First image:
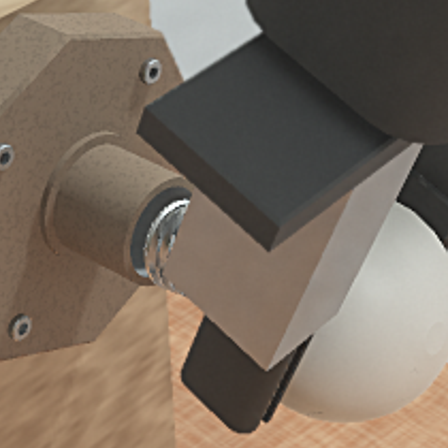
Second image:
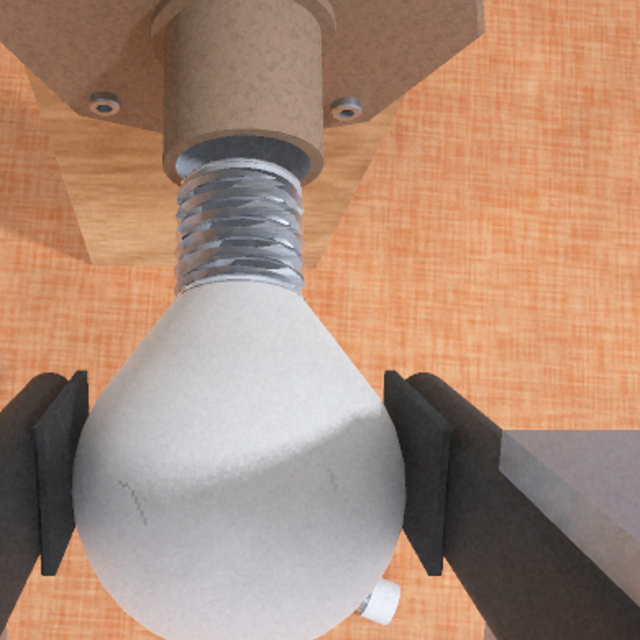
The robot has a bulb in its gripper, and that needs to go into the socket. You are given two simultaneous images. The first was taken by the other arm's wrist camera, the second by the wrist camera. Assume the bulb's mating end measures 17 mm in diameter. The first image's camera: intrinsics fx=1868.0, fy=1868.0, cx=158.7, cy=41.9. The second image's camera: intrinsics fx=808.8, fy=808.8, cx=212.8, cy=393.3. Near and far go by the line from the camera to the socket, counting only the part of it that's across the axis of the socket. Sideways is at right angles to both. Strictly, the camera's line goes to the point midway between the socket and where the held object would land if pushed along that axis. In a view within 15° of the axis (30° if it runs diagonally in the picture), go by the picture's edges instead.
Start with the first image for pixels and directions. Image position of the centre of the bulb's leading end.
(174,243)

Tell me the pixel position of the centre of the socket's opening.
(164,232)

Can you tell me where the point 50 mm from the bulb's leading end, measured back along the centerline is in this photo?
(393,322)

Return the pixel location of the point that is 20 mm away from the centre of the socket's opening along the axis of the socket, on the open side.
(247,273)

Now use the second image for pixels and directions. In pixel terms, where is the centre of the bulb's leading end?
(240,190)

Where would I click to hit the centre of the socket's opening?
(243,167)

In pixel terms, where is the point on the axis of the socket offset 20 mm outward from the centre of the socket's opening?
(243,315)

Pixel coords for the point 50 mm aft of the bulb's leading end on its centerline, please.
(237,577)

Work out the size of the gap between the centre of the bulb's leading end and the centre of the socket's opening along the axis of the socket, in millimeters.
2.8 mm

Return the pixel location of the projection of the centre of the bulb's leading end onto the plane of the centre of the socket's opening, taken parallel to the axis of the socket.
(240,170)

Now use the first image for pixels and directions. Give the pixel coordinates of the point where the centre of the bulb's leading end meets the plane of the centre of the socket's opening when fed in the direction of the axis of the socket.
(163,237)

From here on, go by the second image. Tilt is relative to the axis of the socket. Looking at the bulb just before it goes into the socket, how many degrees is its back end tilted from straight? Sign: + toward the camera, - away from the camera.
+8°

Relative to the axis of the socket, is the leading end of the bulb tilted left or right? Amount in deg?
0°

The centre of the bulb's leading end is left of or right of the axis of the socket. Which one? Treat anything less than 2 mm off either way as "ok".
ok
